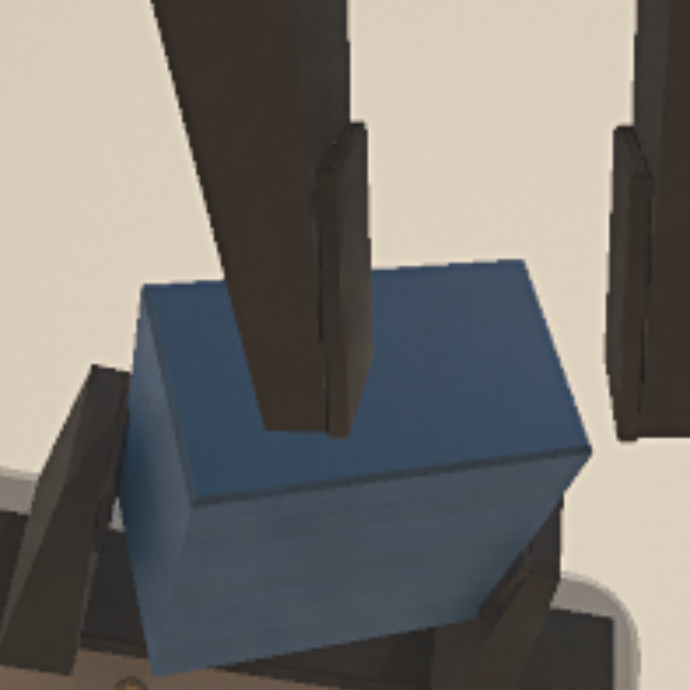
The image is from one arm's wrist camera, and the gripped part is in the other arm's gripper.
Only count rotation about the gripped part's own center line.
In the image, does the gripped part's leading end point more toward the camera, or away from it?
Toward
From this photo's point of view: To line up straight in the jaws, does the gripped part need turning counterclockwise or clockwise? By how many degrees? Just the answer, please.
Clockwise, 20°
